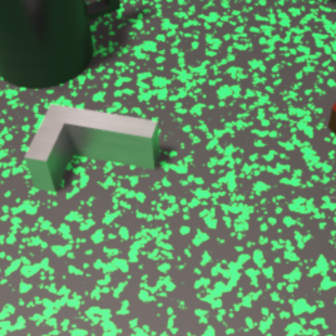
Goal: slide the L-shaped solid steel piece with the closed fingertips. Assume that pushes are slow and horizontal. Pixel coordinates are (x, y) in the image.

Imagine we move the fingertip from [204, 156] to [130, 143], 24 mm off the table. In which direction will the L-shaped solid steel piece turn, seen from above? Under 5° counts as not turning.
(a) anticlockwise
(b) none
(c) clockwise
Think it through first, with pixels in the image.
In the image, it goes mostly left.
The center of mass is at [87, 142]. Projected to the push's height, it's at [85, 135].
The push's line passes through the center of mass.
Pushing left, through the center of mass, slides it with almost no turn.
Answer: b
